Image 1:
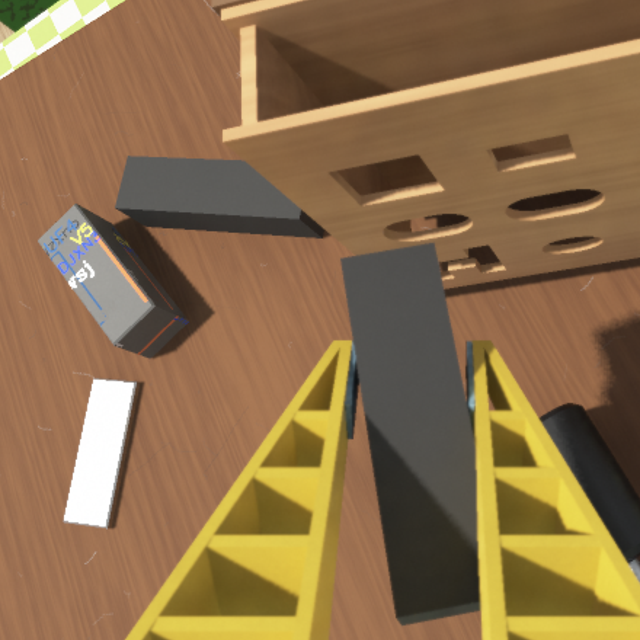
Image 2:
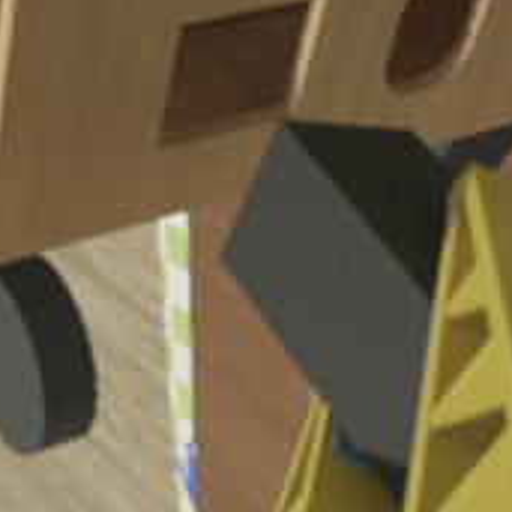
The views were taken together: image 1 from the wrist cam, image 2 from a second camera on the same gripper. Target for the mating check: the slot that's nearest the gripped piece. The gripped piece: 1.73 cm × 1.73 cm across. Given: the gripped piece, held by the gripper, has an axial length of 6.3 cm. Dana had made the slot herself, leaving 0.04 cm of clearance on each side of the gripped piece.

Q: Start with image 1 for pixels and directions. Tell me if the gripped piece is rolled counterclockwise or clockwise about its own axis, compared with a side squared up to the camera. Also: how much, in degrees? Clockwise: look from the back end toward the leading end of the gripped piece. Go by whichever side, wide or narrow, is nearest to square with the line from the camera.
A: clockwise, 1 deg

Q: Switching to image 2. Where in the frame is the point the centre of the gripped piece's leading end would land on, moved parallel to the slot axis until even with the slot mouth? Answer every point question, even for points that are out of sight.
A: [226, 78]

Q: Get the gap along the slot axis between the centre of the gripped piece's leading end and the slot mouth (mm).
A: 19.1 mm

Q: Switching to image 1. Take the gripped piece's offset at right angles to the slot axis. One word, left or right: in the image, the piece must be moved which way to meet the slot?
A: right

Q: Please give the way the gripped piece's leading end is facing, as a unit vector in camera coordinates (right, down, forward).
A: [-0.18, -0.90, 0.40]

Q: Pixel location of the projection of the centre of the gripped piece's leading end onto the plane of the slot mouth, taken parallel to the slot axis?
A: [384, 178]

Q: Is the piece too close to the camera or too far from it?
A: Too close

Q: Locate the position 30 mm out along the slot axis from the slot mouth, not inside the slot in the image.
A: [398, 327]

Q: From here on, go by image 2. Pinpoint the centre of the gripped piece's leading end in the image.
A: [316, 192]

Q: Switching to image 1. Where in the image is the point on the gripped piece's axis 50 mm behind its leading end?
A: [437, 534]

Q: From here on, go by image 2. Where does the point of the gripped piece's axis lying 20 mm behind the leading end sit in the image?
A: [413, 311]

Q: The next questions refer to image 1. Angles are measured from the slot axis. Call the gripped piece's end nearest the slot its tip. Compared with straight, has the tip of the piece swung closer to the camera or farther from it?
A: farther

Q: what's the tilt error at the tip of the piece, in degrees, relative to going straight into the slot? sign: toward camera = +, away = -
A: -6°

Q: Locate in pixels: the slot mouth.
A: [388, 181]

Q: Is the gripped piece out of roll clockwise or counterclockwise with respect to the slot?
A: clockwise

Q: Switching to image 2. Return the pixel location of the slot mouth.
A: [240, 73]

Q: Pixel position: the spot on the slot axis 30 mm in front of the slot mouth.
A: [385, 257]

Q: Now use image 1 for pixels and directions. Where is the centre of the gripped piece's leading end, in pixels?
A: [390, 270]

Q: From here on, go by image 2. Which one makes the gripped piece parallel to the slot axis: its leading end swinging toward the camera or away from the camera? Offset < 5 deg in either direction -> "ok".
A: toward

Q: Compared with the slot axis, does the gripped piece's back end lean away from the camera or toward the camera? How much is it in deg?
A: toward, 9 deg

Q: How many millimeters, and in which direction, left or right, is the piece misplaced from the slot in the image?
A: 1.5 mm, left

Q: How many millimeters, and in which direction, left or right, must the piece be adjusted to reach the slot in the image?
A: 1.5 mm, right
